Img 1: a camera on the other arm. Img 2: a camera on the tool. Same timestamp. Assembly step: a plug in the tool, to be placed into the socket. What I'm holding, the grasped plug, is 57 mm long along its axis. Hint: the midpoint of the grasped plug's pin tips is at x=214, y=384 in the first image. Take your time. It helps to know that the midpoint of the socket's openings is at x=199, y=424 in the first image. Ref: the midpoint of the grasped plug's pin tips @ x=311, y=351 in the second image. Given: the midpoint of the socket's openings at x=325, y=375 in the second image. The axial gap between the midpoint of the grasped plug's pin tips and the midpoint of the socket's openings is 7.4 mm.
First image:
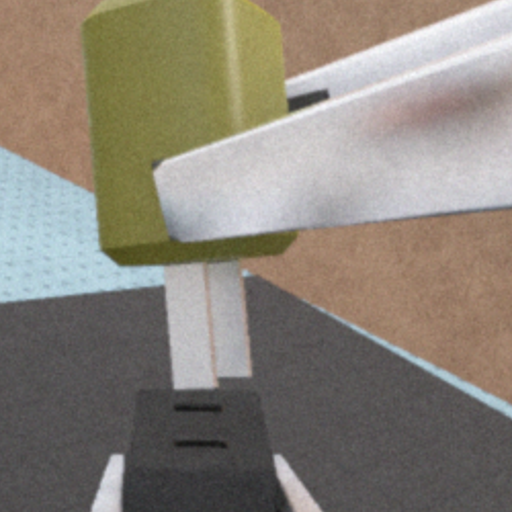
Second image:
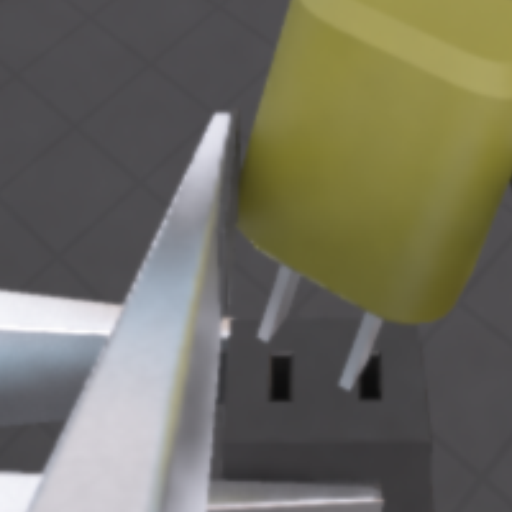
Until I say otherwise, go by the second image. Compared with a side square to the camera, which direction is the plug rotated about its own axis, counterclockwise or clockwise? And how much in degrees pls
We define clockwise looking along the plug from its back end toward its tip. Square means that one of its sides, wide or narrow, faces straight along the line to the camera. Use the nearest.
11° clockwise
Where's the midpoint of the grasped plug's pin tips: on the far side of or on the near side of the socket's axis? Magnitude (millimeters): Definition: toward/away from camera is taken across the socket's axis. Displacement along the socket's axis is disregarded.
2.0 mm to the near side
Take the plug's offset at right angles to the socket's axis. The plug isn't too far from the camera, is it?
No, it isn't.
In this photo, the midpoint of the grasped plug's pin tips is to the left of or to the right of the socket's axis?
left
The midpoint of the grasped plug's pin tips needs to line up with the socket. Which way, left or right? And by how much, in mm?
1.9 mm right
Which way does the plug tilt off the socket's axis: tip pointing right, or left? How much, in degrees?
16° left
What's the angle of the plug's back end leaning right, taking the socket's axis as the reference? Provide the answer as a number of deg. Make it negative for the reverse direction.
+16
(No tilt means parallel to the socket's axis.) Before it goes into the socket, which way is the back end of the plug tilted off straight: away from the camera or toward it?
The back end is tilted 6° away from the camera.
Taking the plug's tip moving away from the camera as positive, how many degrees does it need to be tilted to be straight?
6°
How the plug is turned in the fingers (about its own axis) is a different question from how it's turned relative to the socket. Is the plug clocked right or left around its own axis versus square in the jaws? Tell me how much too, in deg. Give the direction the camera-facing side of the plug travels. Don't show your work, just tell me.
26° left
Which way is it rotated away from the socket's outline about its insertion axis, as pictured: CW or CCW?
CW
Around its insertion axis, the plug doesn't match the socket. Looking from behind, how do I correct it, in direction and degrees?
Counter-clockwise by 26°
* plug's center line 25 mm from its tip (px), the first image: x=199, y=218
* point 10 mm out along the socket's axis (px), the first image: x=200, y=363
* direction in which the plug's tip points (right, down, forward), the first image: [0.09, 1.00, -0.02]
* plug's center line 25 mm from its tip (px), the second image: x=362, y=207
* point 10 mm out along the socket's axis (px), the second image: x=324, y=325
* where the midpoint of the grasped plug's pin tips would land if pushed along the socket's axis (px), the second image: x=312, y=387
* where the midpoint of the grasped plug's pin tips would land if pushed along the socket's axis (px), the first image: x=213, y=429
